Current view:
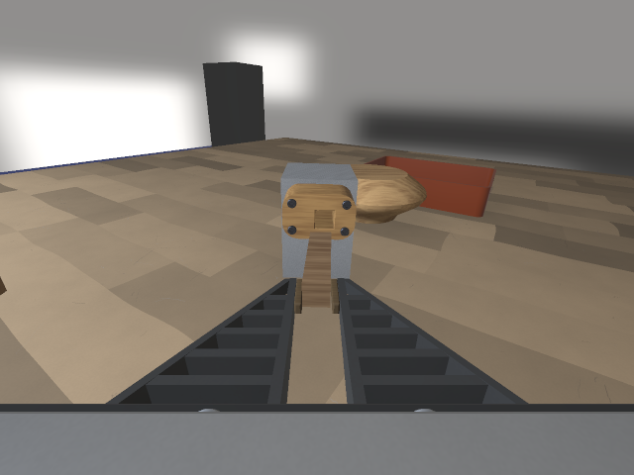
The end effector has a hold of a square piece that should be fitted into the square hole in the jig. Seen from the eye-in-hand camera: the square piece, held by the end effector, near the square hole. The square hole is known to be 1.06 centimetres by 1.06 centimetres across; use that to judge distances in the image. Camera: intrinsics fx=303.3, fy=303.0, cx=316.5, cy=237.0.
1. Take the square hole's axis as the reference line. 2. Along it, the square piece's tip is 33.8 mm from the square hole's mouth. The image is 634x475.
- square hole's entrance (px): (324, 220)
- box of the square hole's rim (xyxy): [314, 210, 334, 229]
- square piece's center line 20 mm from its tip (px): (318, 263)
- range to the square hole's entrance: 16.8 cm
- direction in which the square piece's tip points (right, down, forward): [0.05, -0.42, 0.91]
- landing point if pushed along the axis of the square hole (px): (319, 215)
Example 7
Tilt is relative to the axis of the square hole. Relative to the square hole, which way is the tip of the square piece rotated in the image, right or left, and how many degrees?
Right, 3 degrees
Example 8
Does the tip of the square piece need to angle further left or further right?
Further left
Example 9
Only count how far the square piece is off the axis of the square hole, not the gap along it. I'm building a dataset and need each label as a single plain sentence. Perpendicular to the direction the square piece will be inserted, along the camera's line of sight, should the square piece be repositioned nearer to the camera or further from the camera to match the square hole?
It should be repositioned further from the camera.
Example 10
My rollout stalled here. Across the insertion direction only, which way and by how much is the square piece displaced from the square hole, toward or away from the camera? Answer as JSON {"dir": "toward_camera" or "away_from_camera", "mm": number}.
{"dir": "toward_camera", "mm": 2.9}
